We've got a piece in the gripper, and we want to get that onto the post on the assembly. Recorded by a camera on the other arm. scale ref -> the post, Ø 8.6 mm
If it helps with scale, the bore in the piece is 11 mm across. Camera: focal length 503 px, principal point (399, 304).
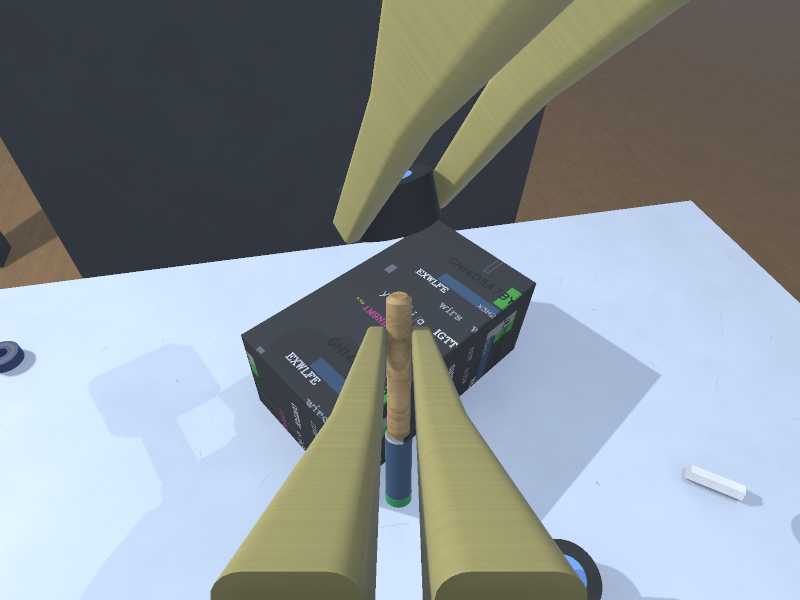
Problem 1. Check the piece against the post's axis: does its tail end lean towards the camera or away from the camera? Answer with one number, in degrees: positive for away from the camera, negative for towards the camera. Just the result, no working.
2
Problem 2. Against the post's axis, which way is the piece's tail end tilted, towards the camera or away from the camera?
away
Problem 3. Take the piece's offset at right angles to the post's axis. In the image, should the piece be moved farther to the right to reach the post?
Yes
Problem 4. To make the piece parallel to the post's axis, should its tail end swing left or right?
right
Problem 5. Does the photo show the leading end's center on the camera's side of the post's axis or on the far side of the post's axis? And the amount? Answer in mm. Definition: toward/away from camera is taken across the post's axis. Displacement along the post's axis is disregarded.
25.8 mm to the far side
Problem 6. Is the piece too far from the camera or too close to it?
Too far from the camera, by 25.8 mm.
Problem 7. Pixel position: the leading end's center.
(395, 225)
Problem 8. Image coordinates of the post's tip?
(399, 295)
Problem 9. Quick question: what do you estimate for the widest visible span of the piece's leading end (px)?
93
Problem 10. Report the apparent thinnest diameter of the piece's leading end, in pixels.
26
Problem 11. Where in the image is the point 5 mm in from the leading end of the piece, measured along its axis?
(392, 212)
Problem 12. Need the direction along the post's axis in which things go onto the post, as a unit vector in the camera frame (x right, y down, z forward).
[0.00, 0.89, 0.46]
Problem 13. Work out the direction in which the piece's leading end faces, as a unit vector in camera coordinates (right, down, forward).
[0.22, 0.88, 0.42]
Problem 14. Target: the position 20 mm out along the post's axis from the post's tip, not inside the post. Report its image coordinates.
(399, 236)
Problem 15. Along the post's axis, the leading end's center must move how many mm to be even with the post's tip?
14.9 mm
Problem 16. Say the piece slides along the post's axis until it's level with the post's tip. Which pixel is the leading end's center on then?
(395, 264)
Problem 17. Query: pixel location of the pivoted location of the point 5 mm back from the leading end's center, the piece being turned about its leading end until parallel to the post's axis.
(395, 211)
